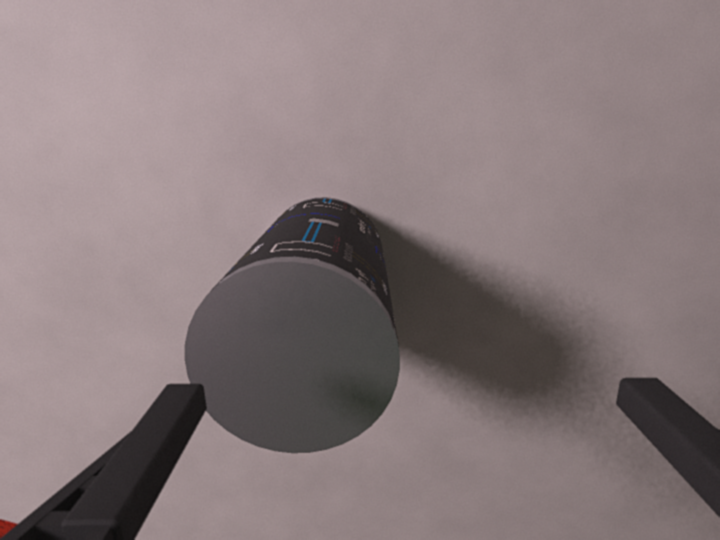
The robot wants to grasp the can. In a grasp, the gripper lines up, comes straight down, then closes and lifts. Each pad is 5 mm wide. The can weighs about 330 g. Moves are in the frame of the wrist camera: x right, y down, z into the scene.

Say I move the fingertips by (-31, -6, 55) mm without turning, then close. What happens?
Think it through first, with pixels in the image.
Open fingertips: (172, 336) and (438, 333)
Their height above the table: 101 mm
Way in: clear.
The fingers overlap it by 21 mm from their tips.
Width at the pads: 65 mm
Once gripped, the pads press on it head-on.
Weight: about 330 g
Center of mass: (313, 293), 0 mm horizontally from the middle of where it's gripped
The pads can hold that.
Answer: It's held firmly, and lifts cleanly.
